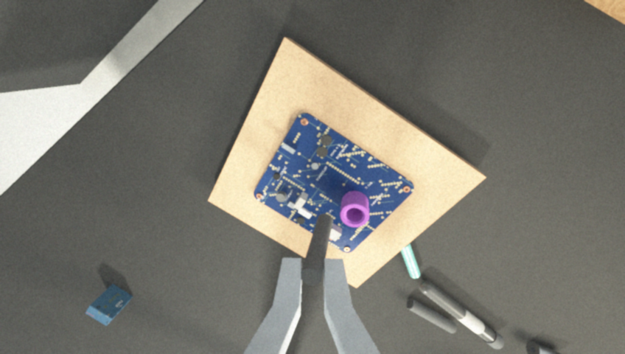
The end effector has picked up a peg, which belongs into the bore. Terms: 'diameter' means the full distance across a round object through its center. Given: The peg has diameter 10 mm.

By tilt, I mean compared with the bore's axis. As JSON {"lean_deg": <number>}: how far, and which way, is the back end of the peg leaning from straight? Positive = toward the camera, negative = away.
{"lean_deg": 3}
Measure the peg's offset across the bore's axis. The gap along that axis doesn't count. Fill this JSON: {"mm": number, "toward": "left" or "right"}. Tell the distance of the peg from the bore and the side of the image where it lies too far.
{"mm": 18.1, "toward": "left"}
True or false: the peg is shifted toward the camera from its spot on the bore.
False
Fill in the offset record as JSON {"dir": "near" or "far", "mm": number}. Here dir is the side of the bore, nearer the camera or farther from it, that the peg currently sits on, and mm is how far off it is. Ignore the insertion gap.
{"dir": "far", "mm": 1.7}
